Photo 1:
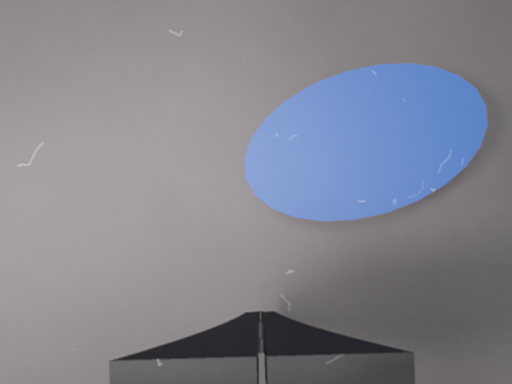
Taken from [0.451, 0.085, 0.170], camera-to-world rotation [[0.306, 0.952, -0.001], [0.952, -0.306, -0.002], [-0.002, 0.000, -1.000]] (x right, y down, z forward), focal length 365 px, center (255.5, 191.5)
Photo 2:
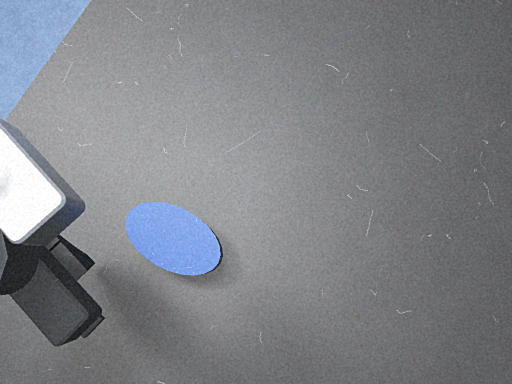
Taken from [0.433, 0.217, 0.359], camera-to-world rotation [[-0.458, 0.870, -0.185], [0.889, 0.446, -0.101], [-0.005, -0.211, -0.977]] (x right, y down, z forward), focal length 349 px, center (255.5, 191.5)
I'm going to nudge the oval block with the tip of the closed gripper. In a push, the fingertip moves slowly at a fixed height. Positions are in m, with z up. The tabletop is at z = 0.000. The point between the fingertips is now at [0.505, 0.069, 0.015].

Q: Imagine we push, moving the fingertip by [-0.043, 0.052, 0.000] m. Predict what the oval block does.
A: It slides along with almost no turn.
